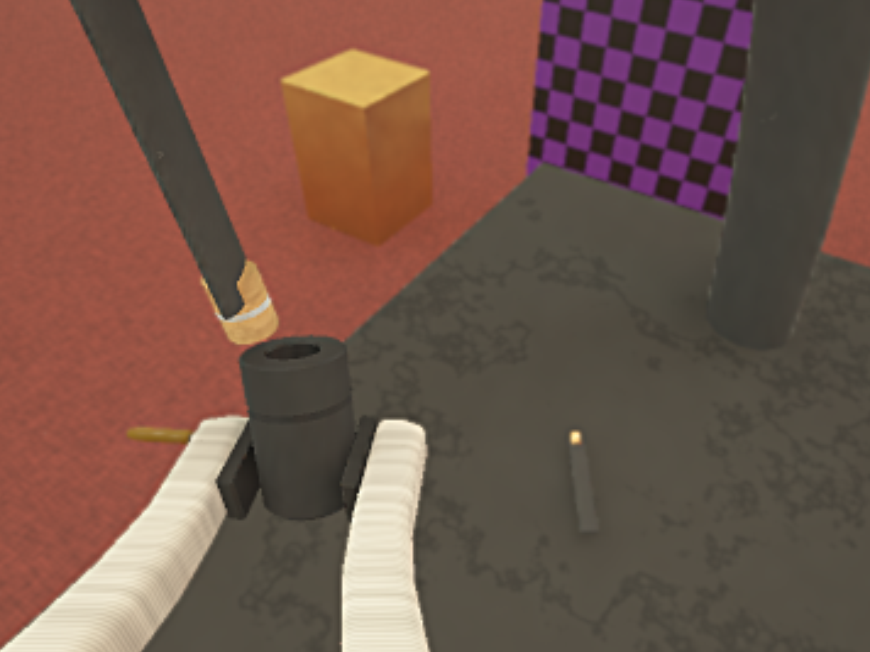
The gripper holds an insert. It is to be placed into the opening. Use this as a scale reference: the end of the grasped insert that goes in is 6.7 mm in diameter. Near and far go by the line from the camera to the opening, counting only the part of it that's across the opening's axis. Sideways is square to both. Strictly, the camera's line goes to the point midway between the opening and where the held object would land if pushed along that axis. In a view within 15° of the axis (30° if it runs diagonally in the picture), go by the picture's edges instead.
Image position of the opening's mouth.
(293, 350)
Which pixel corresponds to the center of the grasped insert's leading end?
(254, 329)
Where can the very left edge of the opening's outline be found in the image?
(266, 353)
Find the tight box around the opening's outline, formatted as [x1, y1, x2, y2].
[266, 341, 320, 358]
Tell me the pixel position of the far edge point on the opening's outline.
(291, 342)
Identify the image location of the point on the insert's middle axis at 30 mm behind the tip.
(150, 98)
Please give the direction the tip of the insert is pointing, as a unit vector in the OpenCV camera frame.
[0.09, 0.77, 0.63]
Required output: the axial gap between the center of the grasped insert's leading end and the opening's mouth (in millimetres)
3.6 mm
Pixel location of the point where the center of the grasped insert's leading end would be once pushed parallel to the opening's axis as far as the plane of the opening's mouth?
(258, 355)
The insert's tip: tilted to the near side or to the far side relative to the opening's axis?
far side
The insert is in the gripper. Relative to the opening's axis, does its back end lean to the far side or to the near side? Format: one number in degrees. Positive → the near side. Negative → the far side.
16
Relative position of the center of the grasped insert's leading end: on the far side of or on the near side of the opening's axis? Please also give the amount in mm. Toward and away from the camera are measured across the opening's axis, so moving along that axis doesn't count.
near side, 0.2 mm
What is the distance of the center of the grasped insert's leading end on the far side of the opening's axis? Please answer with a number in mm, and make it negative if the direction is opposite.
-0.2
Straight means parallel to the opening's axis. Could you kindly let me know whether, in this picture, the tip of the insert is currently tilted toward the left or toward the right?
The tip is tilted toward the right.
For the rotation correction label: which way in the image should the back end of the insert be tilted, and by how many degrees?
Right, 12°
